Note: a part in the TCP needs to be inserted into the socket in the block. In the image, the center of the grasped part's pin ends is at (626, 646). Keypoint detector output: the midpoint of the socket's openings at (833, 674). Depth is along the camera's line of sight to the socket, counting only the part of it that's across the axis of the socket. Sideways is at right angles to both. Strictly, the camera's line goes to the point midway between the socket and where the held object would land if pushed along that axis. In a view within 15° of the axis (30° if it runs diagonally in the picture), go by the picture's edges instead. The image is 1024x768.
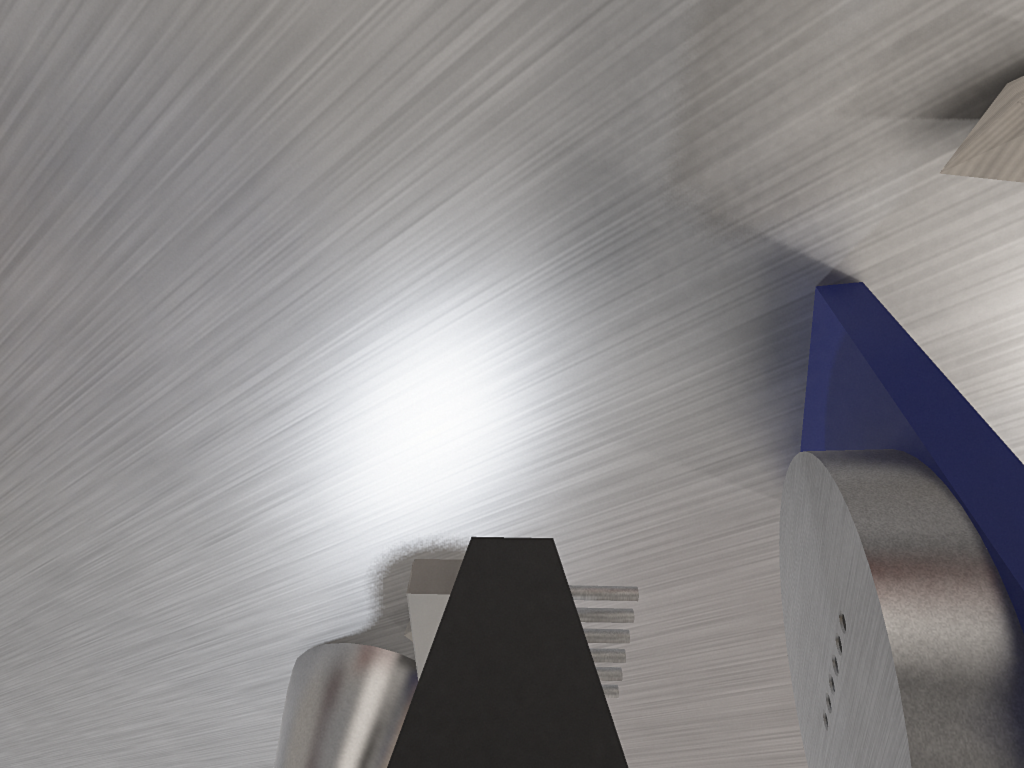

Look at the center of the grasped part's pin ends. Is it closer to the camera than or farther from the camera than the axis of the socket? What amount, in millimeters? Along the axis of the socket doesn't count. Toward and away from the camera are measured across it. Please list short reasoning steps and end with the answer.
Leading end at (626, 646), socket at (833, 674)
Gap along the axis ≈ 30.4 mm
Pushed straight in, it lands at (842, 659)
Its miss has a component of 11.7 px closer to the camera
Scale that way ≈ 1.69 px/mm
Offset = 11.7 / 1.69 = 6.9 mm
Answer: 6.9 mm closer

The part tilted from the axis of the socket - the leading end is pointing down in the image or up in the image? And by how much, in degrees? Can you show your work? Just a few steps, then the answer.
Leading end at (626, 646)
30 mm back along its center line: (436, 642)
If it were straight, that would be at (448, 635)
The difference has a component of 8.2 px down in the image
At about 6.7 px/mm, that's 8.2 / 6.7 = 1.2 mm
Its tail end leans asin(1.2 / 30) = 2° that way, so its leading end points up in the image
Answer: 2° up

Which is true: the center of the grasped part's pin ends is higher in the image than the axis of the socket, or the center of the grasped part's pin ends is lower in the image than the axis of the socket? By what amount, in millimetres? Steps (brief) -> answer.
Leading end at (626, 646), socket at (833, 674)
Gap along the axis ≈ 30.4 mm
Pushed straight in, it lands at (842, 659)
Its miss has a component of 16.2 px up in the image
Scale that way ≈ 7.68 px/mm
Offset = 16.2 / 7.68 = 2.1 mm
Answer: 2.1 mm higher

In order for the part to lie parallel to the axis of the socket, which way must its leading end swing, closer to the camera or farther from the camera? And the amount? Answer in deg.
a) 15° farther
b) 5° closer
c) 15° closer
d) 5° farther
c

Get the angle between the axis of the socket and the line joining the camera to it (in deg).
78

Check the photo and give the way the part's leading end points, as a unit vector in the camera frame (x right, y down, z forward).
[1.00, 0.02, -0.01]

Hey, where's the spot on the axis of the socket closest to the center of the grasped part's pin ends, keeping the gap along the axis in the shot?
(630, 660)
